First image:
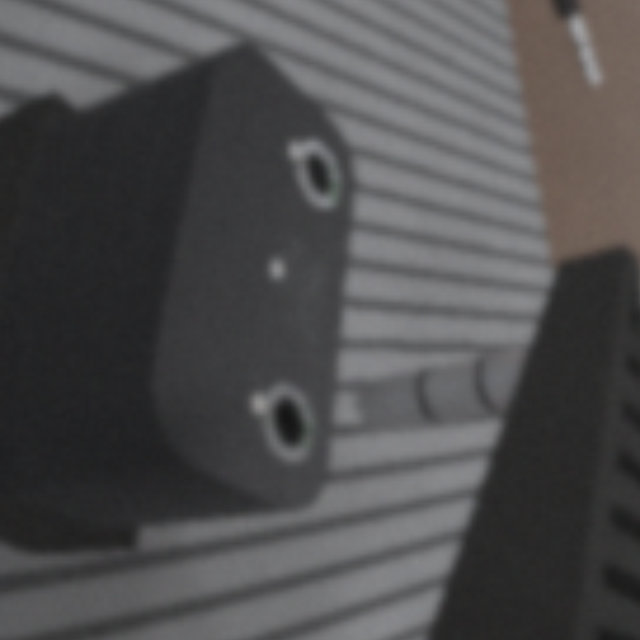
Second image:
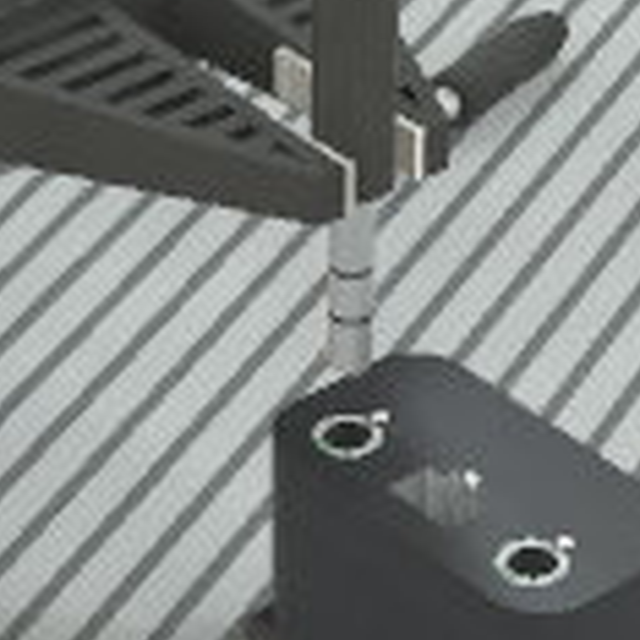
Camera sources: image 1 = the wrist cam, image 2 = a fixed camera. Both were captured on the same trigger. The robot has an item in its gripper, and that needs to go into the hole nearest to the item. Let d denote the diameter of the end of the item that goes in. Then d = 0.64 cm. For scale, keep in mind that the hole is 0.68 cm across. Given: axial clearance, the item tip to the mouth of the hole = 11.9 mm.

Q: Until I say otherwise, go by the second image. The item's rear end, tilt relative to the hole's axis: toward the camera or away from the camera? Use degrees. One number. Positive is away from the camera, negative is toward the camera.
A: 0
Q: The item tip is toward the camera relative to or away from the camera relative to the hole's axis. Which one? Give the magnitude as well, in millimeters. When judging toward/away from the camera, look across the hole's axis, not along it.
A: 0 mm
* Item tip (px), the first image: (366, 407)
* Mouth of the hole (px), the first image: (288, 422)
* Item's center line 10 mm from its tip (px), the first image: (438, 393)
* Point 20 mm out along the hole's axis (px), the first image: (425, 397)
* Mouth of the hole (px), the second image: (347, 435)
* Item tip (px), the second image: (349, 366)
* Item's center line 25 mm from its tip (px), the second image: (352, 212)
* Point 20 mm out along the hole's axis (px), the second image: (349, 317)
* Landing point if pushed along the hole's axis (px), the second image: (349, 436)
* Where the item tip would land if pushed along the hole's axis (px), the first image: (288, 421)
